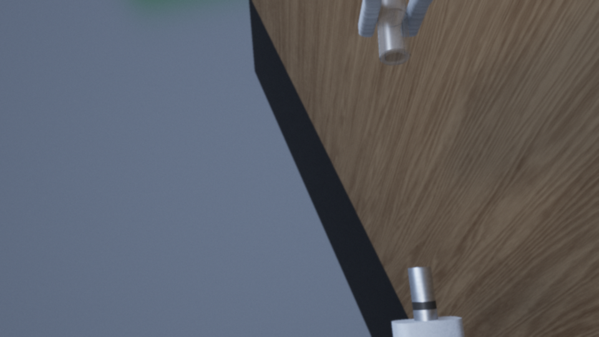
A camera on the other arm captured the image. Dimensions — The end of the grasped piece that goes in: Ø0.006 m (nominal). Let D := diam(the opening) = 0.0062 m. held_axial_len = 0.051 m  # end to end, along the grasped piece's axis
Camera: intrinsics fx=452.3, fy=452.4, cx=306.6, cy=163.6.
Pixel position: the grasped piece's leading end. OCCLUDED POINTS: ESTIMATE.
(419, 267)
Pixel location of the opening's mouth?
(395, 57)
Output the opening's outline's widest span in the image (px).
20 px
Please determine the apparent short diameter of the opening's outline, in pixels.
10 px
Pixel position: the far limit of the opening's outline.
(395, 63)
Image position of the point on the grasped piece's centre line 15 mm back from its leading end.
(427, 327)
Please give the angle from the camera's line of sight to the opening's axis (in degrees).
59°
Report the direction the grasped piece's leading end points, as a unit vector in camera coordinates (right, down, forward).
[-0.07, -0.97, 0.25]
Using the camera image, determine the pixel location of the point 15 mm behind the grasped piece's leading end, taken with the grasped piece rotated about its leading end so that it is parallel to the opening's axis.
(424, 328)
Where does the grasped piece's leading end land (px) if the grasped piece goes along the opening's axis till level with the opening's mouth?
(401, 53)
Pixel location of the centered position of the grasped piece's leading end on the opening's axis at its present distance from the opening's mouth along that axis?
(411, 268)
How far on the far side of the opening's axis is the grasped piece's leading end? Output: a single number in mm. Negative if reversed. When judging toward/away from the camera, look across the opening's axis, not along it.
-2.1
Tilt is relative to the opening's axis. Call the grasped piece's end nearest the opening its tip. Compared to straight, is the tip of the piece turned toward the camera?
Yes
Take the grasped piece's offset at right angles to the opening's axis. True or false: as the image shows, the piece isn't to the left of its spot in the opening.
True
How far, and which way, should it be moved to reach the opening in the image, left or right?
2.1 mm left
